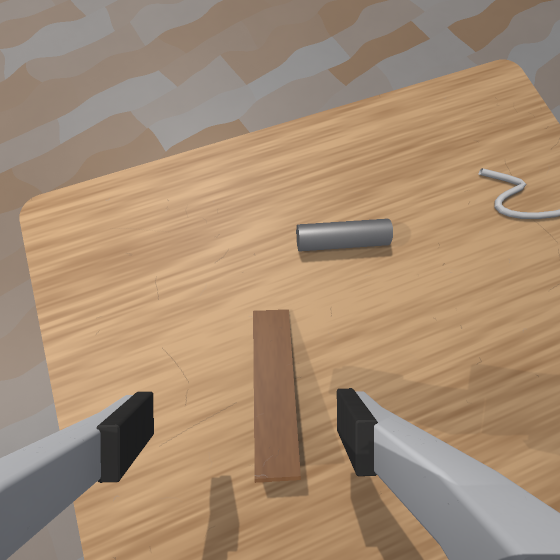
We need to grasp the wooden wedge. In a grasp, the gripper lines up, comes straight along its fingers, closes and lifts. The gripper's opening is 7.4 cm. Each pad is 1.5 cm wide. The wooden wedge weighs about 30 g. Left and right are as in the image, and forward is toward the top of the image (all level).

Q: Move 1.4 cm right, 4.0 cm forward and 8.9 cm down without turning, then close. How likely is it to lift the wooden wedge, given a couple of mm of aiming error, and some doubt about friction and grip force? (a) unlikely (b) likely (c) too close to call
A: c

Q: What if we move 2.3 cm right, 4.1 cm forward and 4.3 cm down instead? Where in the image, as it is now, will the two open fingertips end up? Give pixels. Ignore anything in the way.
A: [229, 322] and [358, 321]

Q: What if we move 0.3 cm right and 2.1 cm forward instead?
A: [165, 360] and [341, 358]

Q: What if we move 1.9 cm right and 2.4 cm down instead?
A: [212, 405] and [365, 402]

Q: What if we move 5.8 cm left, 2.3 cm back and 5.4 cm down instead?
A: [76, 443] and [213, 440]

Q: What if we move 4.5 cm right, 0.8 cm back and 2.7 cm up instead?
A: [263, 453] and [491, 448]

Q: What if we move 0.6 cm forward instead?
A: [155, 398] and [335, 395]

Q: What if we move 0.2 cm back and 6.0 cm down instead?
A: [190, 401] and [316, 399]

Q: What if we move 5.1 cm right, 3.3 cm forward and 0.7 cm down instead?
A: [281, 332] and [441, 330]
